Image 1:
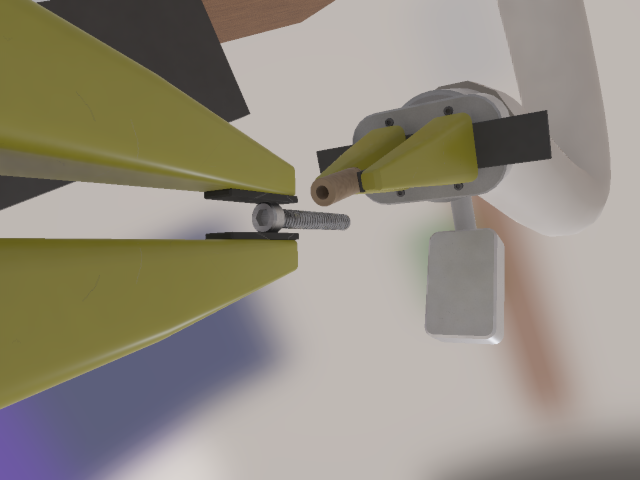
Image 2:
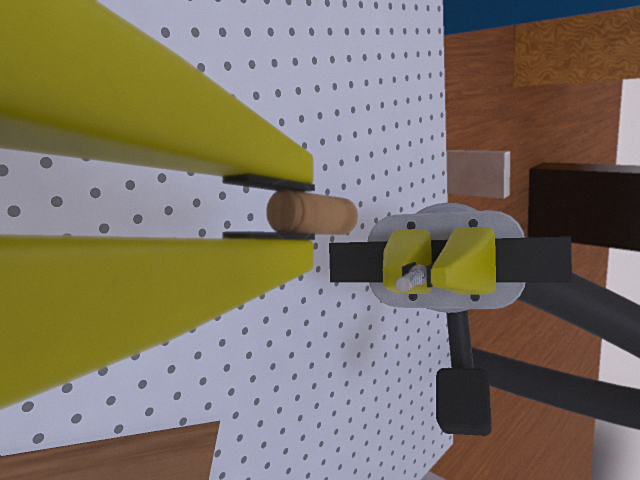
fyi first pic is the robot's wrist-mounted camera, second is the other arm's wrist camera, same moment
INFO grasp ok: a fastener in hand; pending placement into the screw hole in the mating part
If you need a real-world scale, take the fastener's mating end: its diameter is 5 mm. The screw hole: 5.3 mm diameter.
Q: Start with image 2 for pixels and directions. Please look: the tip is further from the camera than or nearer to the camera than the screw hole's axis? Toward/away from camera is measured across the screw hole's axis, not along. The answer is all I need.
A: Nearer

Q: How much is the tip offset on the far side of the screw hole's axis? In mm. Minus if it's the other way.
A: -5.8

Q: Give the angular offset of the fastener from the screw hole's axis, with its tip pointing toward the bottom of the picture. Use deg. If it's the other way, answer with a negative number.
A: 2

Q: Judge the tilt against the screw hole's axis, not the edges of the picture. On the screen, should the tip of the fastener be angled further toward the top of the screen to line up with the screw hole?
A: Yes

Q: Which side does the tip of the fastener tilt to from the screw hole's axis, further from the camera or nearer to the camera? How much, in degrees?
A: 16 degrees nearer

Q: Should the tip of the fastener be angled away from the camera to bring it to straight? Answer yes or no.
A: yes
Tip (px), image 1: (344, 222)
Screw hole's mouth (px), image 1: (322, 192)
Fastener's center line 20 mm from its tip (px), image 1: (306, 220)
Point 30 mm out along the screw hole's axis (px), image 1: (276, 210)
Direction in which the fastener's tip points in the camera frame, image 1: [0.53, -0.01, 0.85]
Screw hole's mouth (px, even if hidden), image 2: (342, 216)
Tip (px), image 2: (402, 284)
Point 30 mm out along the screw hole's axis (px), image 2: (390, 220)
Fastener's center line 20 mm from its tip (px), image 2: (412, 278)
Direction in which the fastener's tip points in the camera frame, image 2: [-0.31, 0.03, -0.95]
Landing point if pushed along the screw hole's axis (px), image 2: (362, 290)
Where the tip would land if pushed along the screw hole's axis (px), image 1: (377, 204)

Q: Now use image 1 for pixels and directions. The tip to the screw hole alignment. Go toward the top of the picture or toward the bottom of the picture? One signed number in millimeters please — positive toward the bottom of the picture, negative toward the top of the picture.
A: -11.8
